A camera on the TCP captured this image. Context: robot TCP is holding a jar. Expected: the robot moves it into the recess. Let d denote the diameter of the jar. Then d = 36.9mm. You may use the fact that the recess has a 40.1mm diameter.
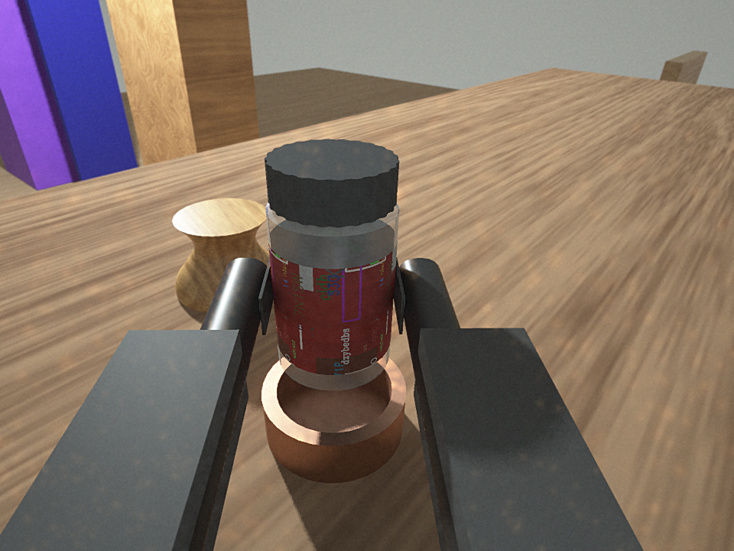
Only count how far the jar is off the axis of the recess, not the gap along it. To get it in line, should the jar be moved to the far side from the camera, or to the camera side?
To the camera side, 1.4 mm.

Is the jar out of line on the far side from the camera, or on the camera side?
On the far side from the camera, 1.4 mm.

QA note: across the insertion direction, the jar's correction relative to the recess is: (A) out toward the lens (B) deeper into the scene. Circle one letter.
A
